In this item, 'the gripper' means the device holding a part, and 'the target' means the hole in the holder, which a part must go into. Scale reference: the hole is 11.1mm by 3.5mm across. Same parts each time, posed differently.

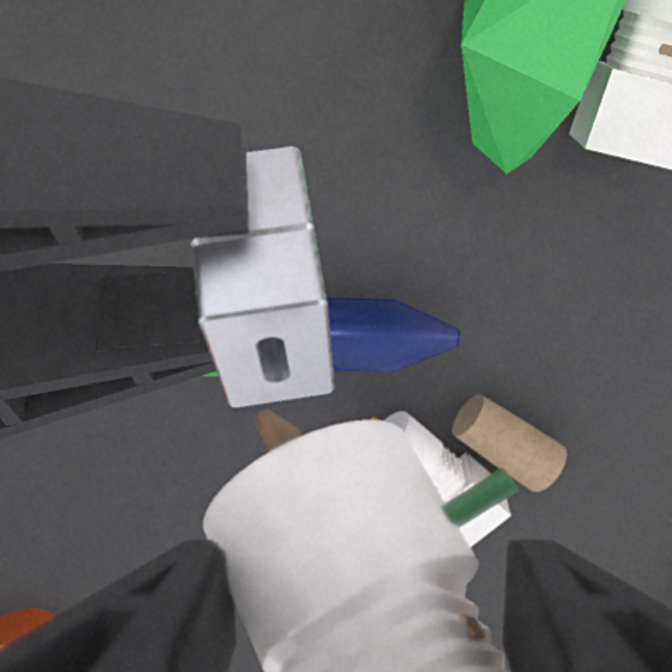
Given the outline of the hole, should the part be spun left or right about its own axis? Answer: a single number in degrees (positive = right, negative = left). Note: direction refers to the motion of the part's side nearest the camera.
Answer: +23
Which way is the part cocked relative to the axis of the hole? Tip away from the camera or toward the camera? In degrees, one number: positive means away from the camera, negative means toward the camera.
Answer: +3
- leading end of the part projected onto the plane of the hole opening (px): (267, 354)
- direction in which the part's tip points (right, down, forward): [-0.43, -0.81, 0.39]
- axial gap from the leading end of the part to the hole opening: 9.6 mm

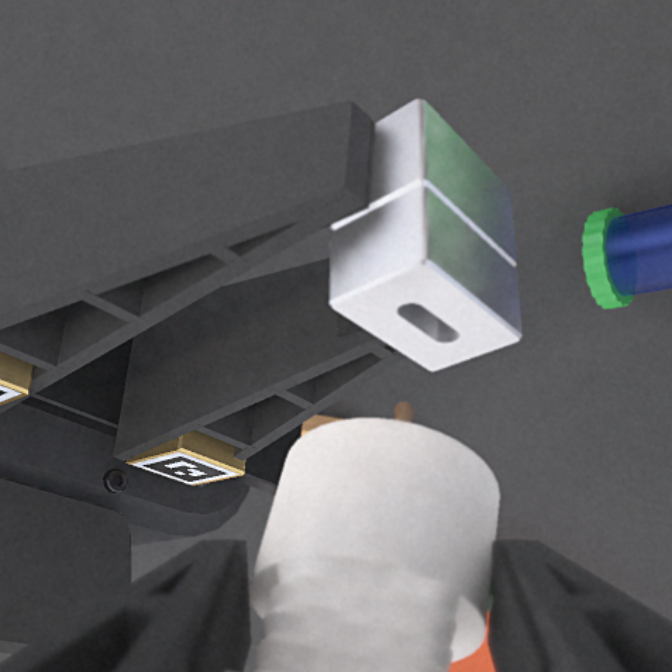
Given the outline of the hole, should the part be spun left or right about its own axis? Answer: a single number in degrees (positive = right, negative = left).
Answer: -39
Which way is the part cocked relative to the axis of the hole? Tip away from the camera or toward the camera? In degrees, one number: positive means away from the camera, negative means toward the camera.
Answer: +15
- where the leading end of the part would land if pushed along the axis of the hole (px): (401, 340)
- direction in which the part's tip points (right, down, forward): [0.18, -0.80, 0.57]
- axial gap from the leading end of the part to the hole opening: 11.9 mm

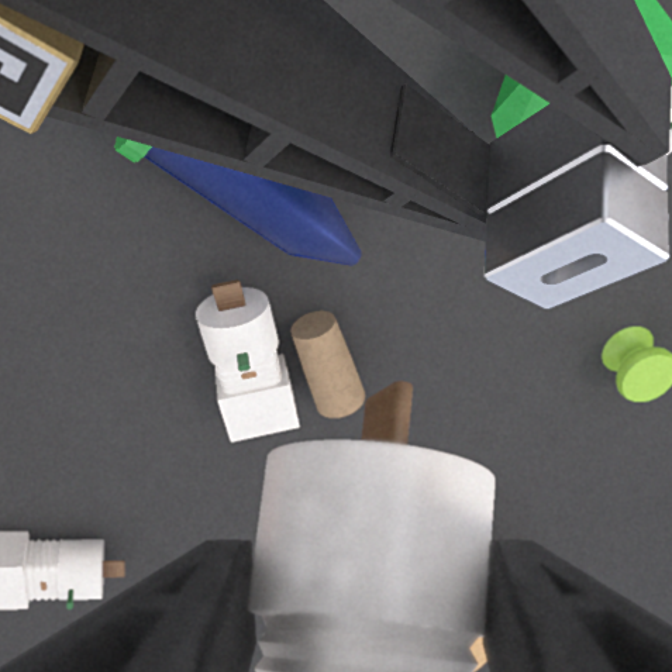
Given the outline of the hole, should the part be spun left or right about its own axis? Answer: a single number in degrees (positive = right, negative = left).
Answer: +13
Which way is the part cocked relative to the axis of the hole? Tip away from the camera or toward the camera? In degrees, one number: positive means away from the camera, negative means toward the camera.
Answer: -2
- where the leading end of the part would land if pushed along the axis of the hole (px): (404, 182)
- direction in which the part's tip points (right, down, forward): [0.10, -0.97, 0.23]
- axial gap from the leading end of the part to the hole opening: 27.3 mm

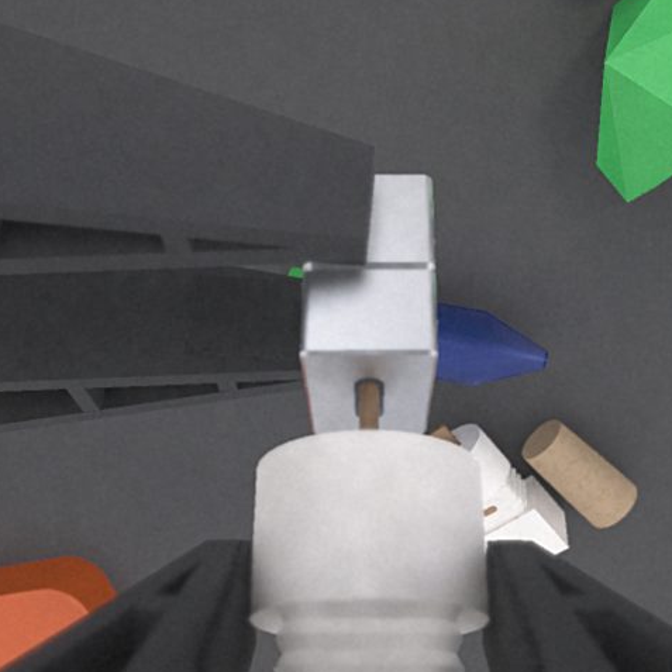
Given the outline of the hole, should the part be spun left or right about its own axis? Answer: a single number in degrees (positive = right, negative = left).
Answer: 0
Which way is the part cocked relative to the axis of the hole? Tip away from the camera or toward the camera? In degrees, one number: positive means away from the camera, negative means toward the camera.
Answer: 0
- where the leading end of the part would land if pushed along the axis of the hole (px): (369, 399)
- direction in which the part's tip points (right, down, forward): [0.00, -0.93, 0.36]
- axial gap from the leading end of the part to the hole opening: 0.1 mm

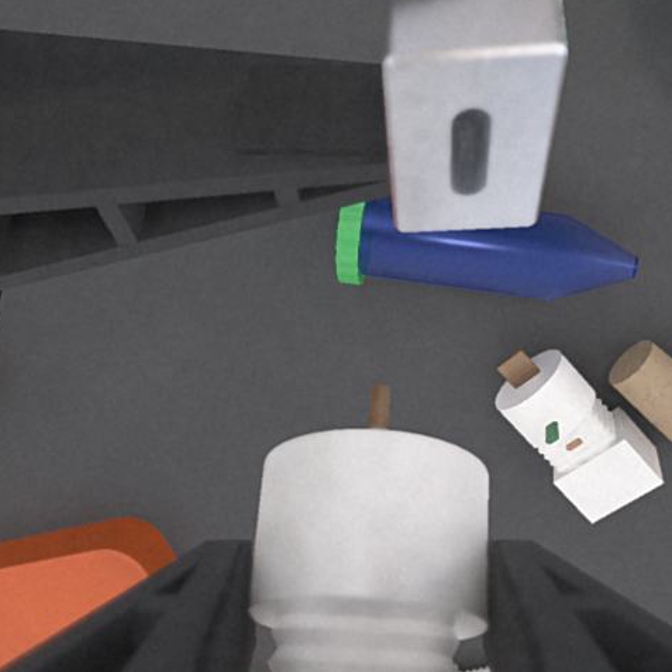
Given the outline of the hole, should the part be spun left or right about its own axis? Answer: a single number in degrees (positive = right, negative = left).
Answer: -4
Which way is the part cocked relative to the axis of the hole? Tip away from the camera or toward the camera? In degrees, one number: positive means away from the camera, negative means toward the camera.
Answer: +1
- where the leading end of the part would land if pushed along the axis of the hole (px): (379, 316)
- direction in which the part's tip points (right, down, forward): [0.06, -0.93, 0.37]
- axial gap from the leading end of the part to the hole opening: 11.5 mm

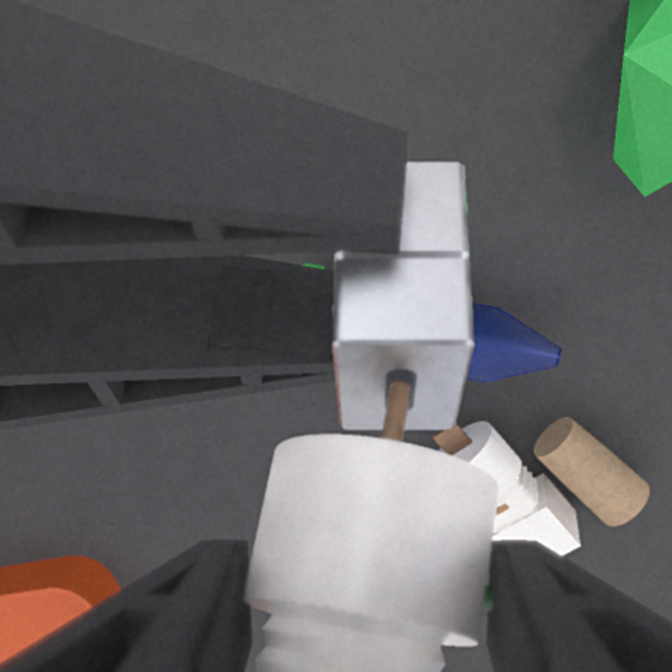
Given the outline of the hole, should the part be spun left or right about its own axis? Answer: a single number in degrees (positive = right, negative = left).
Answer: 0
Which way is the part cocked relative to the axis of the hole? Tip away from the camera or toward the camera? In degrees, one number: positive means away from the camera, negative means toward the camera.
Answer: -5
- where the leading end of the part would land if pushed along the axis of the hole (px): (399, 391)
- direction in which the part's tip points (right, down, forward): [0.18, -0.95, 0.27]
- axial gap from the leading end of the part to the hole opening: 0.7 mm

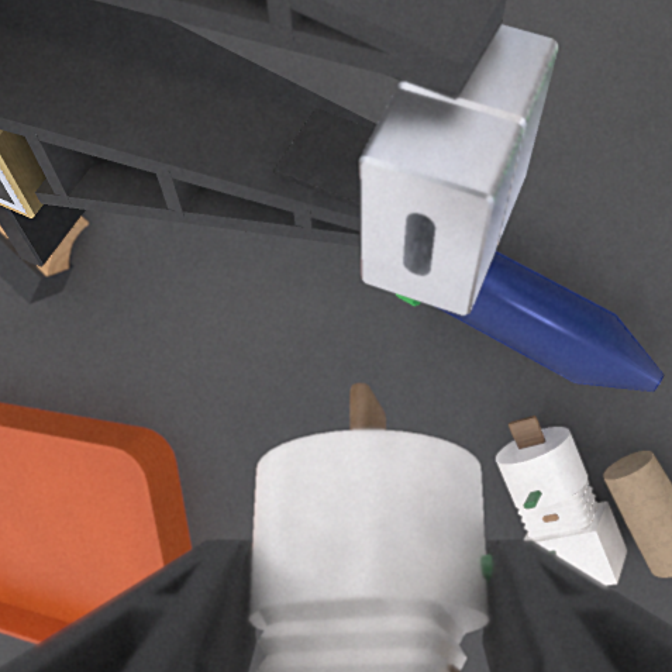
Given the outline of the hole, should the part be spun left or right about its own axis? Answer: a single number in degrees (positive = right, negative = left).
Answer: +15
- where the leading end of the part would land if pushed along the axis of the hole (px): (416, 292)
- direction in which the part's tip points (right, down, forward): [0.00, -0.93, 0.36]
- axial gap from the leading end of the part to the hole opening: 16.1 mm

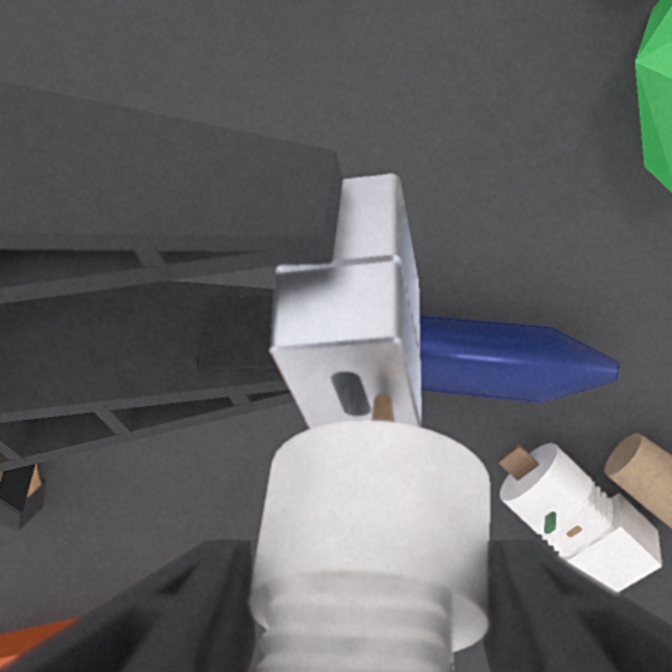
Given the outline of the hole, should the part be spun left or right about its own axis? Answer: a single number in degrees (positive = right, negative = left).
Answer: -3
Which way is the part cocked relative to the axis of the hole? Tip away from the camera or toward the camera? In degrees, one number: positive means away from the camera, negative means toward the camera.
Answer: +7
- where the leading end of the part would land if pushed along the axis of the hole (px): (385, 404)
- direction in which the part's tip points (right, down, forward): [0.09, -0.85, 0.51]
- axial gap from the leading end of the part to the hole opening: 1.7 mm
